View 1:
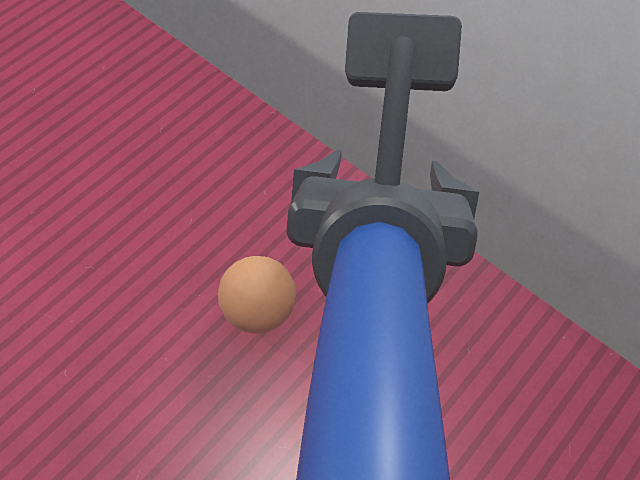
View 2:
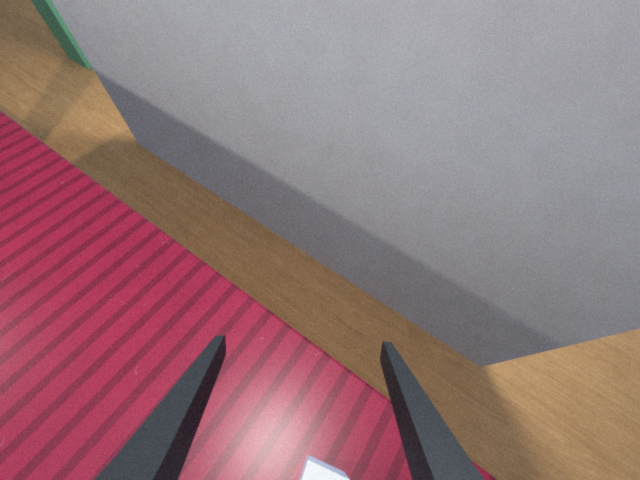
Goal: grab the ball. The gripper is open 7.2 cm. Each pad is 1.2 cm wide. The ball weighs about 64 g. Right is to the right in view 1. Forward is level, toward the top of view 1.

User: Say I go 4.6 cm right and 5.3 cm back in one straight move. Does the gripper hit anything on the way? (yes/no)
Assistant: no
